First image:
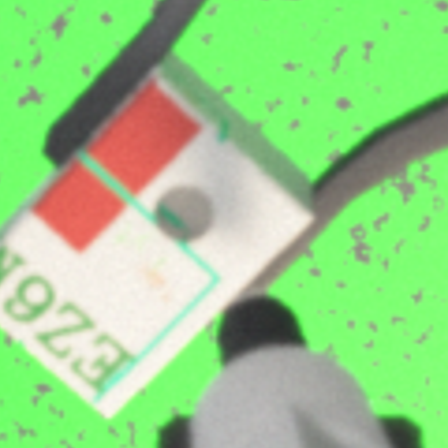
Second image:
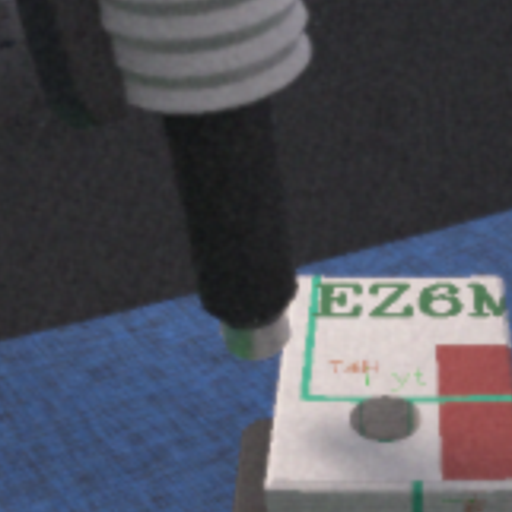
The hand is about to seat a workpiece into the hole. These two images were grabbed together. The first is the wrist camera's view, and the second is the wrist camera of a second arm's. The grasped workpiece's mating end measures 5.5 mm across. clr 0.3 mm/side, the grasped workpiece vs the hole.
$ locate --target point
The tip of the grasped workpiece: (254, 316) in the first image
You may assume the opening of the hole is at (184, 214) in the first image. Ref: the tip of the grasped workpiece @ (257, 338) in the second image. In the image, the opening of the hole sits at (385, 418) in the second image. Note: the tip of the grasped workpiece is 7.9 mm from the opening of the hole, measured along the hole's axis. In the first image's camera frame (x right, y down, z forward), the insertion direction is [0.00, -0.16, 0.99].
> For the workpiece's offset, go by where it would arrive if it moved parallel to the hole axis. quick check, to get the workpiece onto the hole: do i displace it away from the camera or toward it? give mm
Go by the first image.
toward the camera, 6.5 mm
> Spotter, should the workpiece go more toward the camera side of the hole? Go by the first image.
Yes
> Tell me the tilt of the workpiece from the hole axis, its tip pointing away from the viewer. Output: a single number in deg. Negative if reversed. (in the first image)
1
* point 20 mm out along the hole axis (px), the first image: (168, 283)
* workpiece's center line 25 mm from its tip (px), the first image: (282, 427)
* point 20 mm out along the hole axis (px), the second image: (384, 216)
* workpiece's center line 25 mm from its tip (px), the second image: (210, 69)
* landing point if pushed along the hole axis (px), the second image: (263, 411)
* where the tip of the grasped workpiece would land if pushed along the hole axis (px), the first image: (256, 288)
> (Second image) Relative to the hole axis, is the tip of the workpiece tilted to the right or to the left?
right
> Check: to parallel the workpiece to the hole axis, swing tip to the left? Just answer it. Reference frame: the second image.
yes
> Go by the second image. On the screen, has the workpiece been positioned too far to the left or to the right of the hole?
It has been positioned too far to the left.
